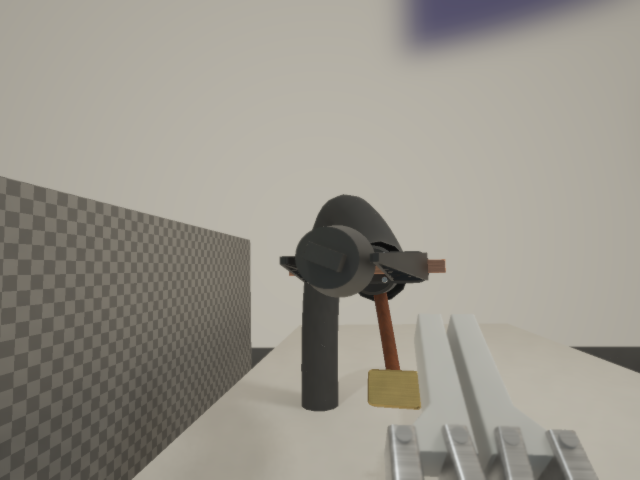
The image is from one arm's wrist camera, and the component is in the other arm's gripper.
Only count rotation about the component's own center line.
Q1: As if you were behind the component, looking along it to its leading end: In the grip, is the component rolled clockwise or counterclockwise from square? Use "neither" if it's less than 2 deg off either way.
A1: Counterclockwise
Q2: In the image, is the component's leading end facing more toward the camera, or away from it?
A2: Toward
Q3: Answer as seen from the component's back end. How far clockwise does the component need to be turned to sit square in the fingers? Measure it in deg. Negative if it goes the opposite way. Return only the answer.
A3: 21
